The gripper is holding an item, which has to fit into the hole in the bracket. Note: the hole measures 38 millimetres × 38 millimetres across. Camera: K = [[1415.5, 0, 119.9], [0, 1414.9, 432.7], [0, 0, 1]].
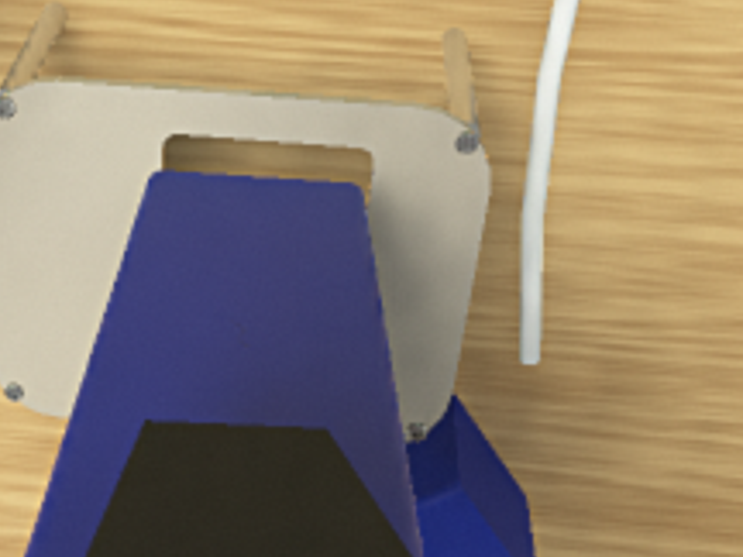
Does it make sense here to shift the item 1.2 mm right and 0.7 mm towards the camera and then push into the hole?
No. Swing the item's tail end 10° away from the camera, pivoting on its tip. Then make that move, and push it straight in.
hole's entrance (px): [260, 235]
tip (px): [247, 279]
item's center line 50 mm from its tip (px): [238, 394]
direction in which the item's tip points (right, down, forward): [0.11, -0.43, 0.89]
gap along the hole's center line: 15.6 mm
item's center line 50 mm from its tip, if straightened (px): [223, 442]
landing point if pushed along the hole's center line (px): [253, 238]
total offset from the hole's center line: 1.4 mm
